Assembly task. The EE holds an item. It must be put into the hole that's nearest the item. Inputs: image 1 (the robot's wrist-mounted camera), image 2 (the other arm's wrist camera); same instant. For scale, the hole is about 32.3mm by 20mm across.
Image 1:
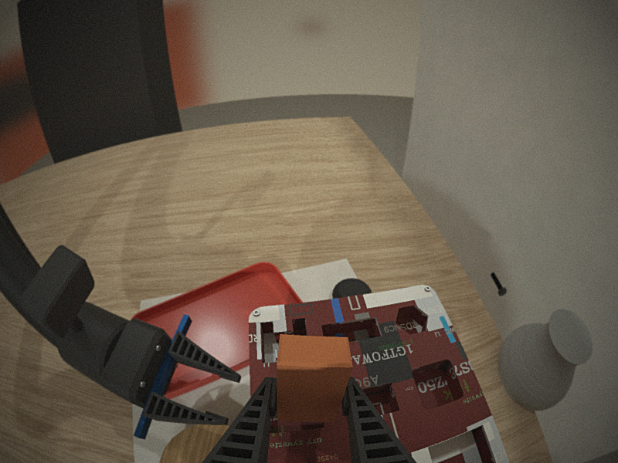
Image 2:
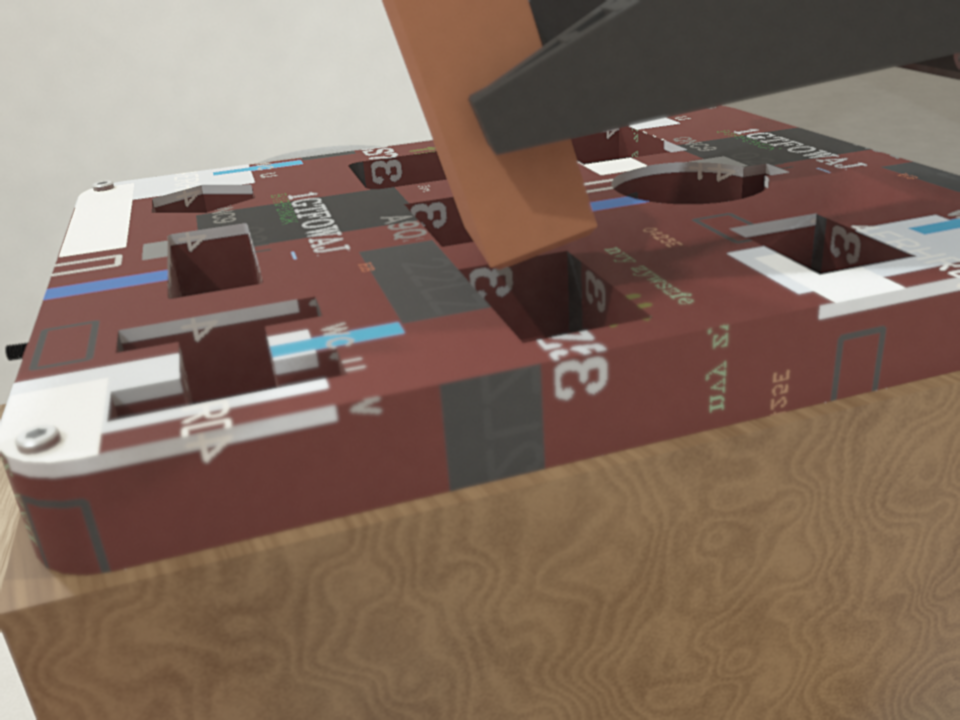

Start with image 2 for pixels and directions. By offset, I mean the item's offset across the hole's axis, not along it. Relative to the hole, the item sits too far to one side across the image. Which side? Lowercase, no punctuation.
left

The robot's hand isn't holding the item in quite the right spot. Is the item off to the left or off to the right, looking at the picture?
It's off to the left.

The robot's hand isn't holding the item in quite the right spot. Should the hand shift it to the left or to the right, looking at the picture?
It should shift it to the right.

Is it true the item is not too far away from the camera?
No

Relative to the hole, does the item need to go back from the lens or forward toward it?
Forward toward the lens, 7.0 mm.

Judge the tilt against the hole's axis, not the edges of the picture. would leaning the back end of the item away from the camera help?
no

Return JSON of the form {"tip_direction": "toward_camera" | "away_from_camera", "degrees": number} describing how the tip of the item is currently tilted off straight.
{"tip_direction": "toward_camera", "degrees": 2}

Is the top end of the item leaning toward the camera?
No

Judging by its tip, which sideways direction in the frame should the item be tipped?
Left

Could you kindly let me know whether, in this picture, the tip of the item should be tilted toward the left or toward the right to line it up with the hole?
The tip should be tilted toward the left.
